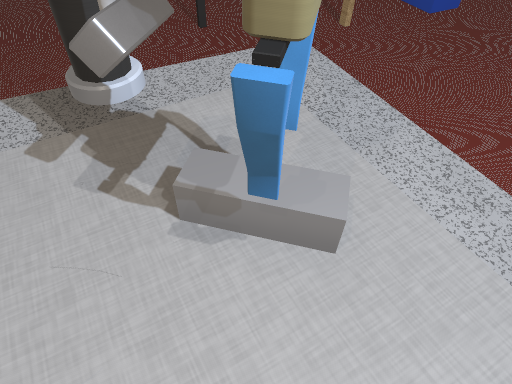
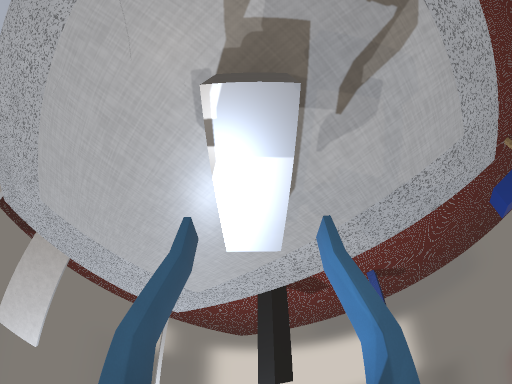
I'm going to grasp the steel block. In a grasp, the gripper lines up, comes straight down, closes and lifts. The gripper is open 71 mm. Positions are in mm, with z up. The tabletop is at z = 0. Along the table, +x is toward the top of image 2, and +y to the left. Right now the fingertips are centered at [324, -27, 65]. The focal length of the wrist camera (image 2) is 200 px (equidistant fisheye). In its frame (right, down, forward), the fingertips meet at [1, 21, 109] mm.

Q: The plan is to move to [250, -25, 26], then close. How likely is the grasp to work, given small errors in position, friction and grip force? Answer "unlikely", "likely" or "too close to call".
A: unlikely

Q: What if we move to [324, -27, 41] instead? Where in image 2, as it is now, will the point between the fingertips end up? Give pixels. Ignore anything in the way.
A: [256, 199]

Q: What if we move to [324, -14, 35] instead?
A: [237, 194]

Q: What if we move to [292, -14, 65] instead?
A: [237, 258]

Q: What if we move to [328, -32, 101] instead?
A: [270, 288]
